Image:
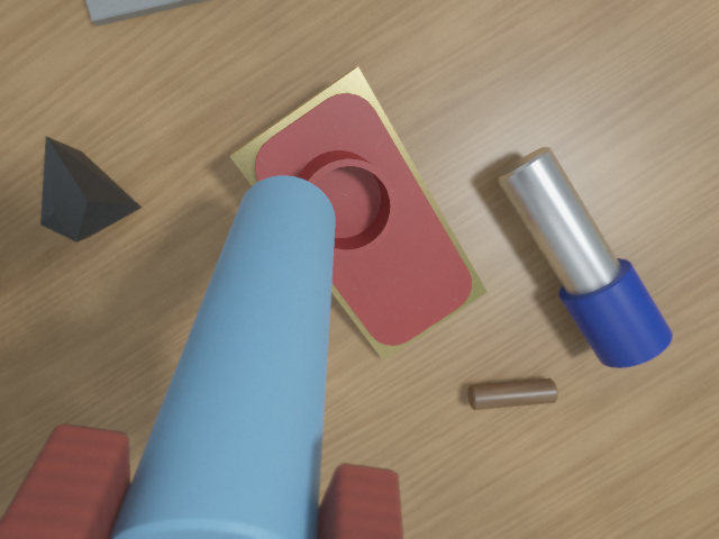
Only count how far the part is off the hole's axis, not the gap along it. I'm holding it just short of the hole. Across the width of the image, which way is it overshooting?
To the left.

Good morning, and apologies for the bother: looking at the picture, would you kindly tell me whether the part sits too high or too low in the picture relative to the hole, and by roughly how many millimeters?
Too high, by 2 mm

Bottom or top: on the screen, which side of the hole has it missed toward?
top

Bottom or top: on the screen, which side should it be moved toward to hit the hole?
bottom

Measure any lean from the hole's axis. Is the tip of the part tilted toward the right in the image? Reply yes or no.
yes

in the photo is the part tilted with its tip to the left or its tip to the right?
right

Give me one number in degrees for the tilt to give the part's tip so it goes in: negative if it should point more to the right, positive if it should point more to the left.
+10°

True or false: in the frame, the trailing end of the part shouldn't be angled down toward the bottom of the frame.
True

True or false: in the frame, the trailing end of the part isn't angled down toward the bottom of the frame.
False

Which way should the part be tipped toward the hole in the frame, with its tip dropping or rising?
dropping
